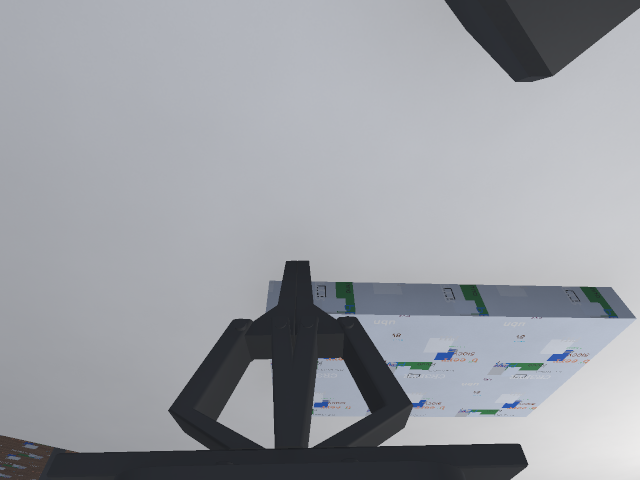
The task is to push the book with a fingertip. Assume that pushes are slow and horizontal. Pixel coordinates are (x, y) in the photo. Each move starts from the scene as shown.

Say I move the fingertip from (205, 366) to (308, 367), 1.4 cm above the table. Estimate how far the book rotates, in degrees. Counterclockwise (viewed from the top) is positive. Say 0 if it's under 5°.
0

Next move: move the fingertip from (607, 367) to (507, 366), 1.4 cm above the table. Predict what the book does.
It slides along with almost no turn.

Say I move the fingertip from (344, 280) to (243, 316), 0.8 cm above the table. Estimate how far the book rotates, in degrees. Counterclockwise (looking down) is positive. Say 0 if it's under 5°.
12

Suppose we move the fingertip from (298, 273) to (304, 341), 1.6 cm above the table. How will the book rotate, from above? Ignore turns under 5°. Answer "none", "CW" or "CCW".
CCW

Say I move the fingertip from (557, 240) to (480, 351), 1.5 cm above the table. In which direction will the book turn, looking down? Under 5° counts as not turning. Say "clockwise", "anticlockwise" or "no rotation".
clockwise

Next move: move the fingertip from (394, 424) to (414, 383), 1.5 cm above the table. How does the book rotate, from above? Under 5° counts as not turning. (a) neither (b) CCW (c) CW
a

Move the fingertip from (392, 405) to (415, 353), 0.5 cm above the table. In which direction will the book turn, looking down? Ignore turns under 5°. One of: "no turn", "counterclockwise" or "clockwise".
no turn

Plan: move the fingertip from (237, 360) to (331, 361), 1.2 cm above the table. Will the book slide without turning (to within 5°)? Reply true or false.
true
